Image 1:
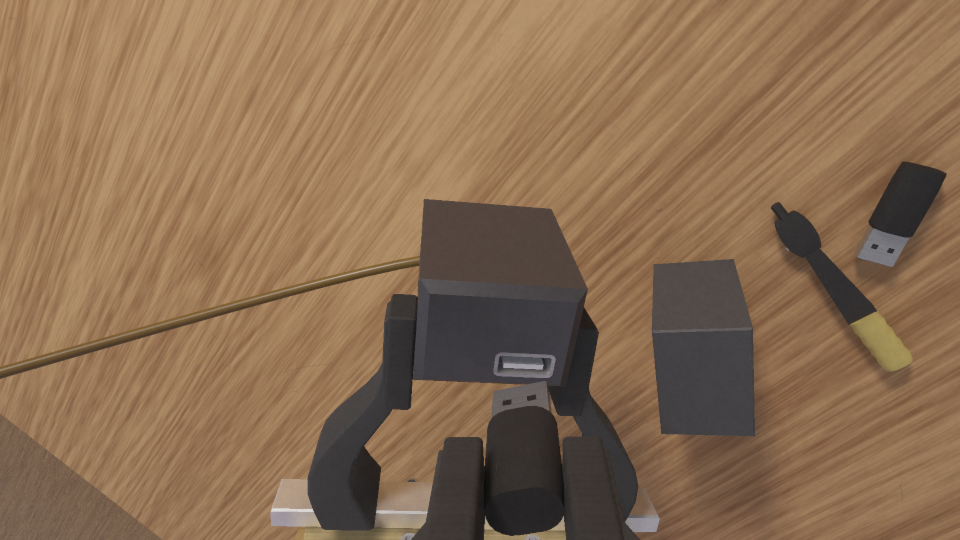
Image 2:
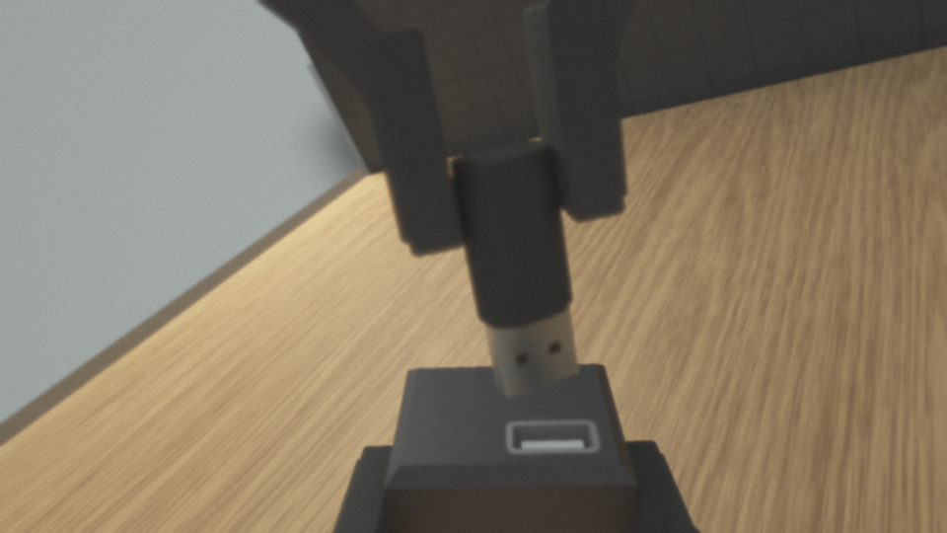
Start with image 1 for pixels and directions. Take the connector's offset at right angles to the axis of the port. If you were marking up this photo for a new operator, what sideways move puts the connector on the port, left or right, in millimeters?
Right, 2.0 mm
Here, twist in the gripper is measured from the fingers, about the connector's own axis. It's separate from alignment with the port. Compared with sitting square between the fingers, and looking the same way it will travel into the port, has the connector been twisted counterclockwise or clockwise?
counterclockwise
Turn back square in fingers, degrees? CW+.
+12.1°
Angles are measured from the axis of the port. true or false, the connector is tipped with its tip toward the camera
false
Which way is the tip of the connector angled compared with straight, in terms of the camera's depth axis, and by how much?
Away from the camera, 8.4°
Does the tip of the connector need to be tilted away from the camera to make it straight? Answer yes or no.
no
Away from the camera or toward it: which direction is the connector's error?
Toward the camera.
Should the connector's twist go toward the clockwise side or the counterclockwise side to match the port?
clockwise
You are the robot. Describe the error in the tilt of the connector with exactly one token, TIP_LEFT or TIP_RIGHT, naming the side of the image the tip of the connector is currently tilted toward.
TIP_RIGHT
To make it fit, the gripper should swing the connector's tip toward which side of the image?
Left
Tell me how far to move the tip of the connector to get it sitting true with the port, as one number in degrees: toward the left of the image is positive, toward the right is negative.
5.3°
